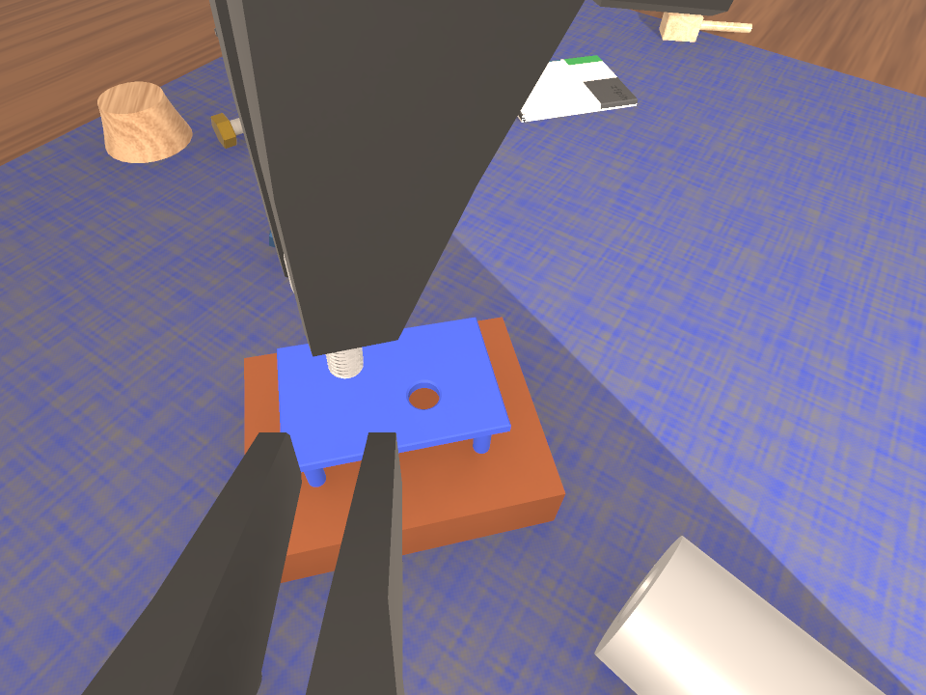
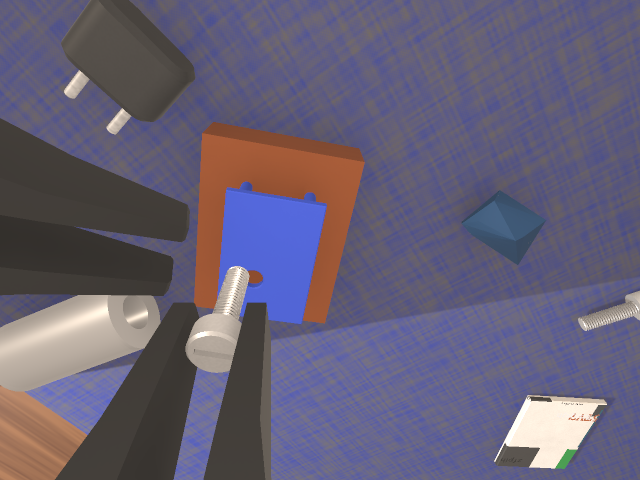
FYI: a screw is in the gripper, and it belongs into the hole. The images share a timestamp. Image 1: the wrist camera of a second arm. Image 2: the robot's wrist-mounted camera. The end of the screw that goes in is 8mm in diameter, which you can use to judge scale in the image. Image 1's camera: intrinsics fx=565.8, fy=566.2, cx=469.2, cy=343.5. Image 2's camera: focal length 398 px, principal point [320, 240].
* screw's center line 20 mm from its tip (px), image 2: [226, 314]
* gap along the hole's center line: 24.4 mm
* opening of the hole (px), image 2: [252, 279]

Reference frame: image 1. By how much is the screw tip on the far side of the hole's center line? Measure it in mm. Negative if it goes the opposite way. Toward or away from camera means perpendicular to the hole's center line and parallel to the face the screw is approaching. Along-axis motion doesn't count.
-4.7
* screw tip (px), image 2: [238, 275]

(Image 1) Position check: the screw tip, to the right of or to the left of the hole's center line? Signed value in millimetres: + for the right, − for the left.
-17.8

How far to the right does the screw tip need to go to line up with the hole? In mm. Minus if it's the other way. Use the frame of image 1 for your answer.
17.8
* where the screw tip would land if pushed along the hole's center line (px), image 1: [358, 419]
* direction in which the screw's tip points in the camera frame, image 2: [0.00, -0.51, 0.86]
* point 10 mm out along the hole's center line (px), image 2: [249, 294]
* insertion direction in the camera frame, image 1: [-0.04, 0.61, 0.79]
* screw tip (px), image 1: [346, 364]

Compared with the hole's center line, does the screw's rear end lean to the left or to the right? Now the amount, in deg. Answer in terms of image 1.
right, 2°
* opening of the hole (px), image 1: [423, 394]
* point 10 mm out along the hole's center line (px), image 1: [423, 373]
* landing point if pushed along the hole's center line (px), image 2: [247, 240]

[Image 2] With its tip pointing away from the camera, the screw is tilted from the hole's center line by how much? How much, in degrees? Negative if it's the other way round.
-2
